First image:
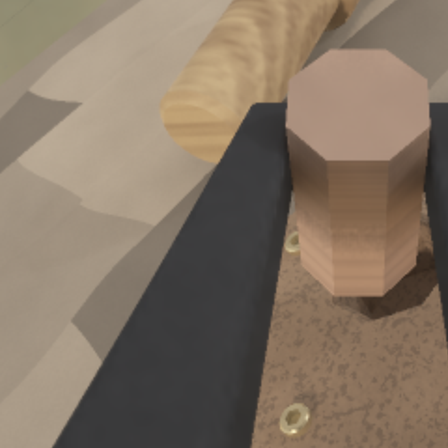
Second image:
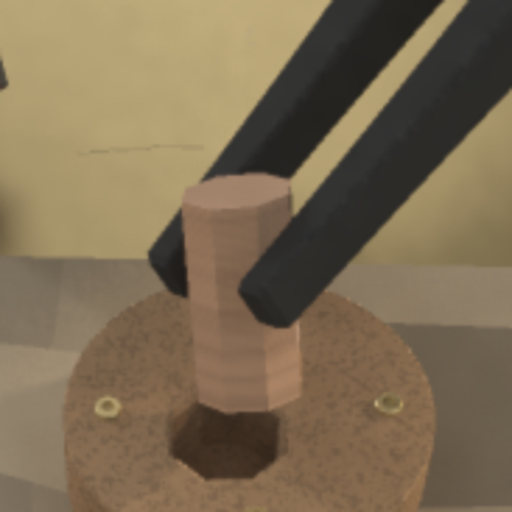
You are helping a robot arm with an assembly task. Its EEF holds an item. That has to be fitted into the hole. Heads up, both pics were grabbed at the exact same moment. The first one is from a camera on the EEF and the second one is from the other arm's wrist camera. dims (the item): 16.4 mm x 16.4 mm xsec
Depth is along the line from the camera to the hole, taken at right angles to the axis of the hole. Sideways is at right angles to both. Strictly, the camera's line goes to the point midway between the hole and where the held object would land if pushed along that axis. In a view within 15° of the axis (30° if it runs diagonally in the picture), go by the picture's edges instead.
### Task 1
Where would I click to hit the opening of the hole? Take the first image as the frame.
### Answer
(390, 262)
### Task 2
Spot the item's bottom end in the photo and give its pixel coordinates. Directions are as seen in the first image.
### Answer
(358, 244)
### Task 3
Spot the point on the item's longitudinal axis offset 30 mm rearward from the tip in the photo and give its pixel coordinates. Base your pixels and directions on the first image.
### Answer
(358, 121)
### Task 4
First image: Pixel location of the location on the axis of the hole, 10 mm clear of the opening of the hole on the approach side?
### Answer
(364, 220)
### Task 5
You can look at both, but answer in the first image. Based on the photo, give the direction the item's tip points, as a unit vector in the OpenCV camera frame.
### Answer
[0.00, 0.62, 0.78]
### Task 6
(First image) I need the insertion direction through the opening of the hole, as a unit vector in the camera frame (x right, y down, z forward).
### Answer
[0.40, 0.72, 0.56]
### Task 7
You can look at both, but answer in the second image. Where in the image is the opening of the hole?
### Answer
(226, 433)
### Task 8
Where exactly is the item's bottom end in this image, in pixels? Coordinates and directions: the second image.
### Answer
(250, 390)
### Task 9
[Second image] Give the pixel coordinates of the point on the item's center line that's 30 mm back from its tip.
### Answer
(237, 214)
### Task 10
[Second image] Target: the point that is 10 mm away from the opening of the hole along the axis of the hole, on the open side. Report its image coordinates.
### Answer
(229, 395)
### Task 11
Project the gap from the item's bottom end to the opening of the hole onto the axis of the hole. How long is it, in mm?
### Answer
9.3 mm
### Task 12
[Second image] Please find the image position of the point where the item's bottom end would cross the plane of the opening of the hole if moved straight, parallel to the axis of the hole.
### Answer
(247, 426)
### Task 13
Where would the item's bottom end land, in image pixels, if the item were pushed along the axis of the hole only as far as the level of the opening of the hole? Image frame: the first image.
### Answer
(383, 282)
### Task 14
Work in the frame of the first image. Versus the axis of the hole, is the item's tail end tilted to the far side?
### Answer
no
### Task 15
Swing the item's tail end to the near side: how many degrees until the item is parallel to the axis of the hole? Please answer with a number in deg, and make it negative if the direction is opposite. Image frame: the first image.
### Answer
-22.3
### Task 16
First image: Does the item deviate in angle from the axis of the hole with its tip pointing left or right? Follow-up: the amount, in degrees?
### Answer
left, 15.5 deg
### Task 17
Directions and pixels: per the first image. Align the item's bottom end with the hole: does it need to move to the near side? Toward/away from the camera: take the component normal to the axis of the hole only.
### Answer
no
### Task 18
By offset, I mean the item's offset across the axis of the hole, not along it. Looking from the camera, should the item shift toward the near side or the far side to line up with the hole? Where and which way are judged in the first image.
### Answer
Far side
